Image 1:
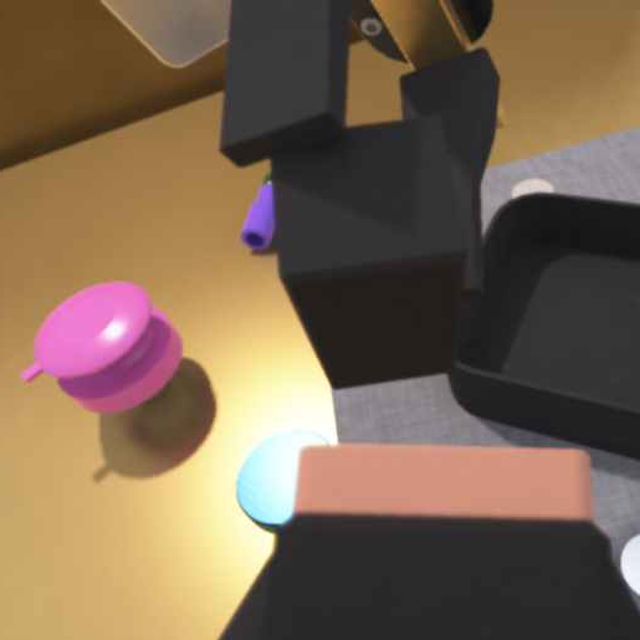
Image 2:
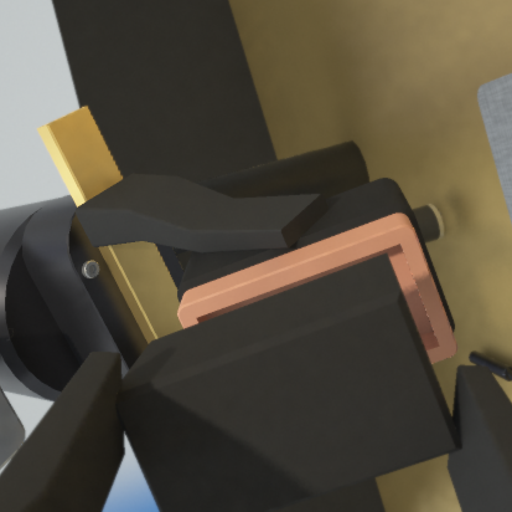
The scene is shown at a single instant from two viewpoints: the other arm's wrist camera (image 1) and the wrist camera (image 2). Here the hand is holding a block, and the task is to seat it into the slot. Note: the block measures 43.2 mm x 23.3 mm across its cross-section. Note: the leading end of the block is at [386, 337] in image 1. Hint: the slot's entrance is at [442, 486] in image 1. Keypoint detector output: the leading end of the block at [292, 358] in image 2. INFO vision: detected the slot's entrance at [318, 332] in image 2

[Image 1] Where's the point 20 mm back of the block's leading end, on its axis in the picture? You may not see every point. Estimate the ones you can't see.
[370, 227]
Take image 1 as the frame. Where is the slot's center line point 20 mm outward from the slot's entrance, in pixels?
[445, 355]
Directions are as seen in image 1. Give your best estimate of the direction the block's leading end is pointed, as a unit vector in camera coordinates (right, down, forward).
[0.16, 0.91, -0.38]
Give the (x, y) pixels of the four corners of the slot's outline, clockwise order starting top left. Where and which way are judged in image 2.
[196, 317], [400, 243], [439, 346], [242, 413]
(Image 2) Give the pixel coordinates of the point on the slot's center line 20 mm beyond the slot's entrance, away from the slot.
[322, 390]
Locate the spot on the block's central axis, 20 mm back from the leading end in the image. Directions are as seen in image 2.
[283, 414]
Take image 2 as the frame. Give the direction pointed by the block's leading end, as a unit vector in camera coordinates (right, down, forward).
[0.09, -0.11, 0.99]
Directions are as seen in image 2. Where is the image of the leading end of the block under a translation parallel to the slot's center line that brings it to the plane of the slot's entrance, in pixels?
[292, 298]
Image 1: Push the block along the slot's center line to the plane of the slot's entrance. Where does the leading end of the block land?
[377, 482]
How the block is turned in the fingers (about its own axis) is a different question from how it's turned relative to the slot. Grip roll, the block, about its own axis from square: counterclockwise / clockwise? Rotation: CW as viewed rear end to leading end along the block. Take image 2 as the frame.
Counterclockwise
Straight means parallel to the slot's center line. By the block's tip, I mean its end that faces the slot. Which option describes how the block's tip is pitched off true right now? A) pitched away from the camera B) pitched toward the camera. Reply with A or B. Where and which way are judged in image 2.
A
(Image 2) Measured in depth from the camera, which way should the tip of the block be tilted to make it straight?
Toward the camera
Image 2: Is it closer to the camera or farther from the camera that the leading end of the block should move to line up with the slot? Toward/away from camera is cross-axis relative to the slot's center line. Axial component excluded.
Farther
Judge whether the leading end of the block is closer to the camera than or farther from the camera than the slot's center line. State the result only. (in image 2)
Closer
